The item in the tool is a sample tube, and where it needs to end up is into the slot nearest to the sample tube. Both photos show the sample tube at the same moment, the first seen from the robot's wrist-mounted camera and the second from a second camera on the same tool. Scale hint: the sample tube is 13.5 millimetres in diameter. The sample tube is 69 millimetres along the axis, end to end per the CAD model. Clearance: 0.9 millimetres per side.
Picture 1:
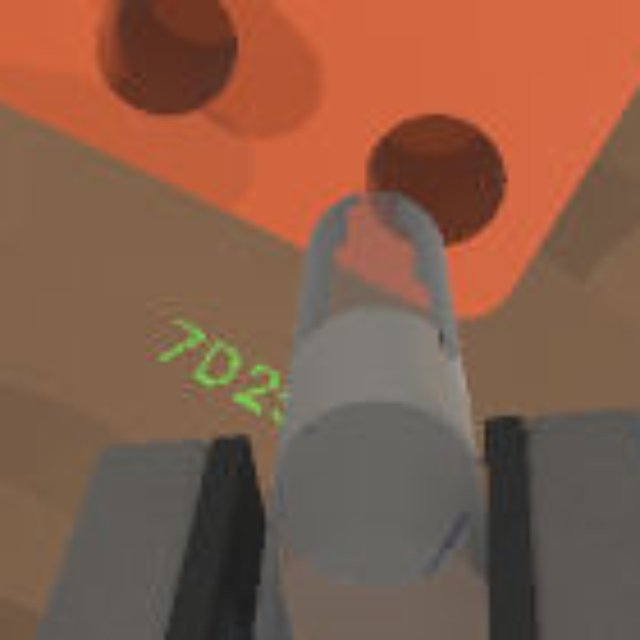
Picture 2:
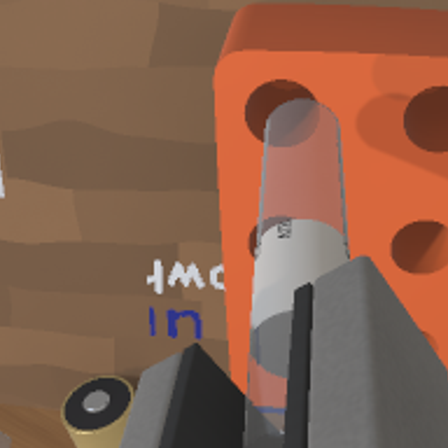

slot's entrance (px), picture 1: [435, 181]
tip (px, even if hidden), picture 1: [375, 255]
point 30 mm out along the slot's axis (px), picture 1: [438, 297]
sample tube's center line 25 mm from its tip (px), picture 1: [375, 346]
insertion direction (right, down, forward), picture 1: [-0.02, -0.48, 0.88]
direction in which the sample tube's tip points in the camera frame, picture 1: [-0.05, -0.39, 0.92]
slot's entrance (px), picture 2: [282, 114]
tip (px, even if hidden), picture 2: [302, 128]
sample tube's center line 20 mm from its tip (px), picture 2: [302, 194]
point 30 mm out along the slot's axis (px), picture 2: [274, 189]
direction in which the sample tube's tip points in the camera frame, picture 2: [-0.02, -0.70, 0.72]
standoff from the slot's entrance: 16 mm
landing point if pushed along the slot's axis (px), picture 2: [304, 94]
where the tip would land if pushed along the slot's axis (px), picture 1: [379, 198]

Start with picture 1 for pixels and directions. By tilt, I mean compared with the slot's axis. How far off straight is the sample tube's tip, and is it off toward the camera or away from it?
6°, away from the camera

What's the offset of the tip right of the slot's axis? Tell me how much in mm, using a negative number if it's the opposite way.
-6

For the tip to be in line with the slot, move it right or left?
right

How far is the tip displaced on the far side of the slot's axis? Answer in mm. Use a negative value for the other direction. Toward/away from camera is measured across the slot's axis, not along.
2

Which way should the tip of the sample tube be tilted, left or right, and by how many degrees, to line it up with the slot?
Right, 2 degrees
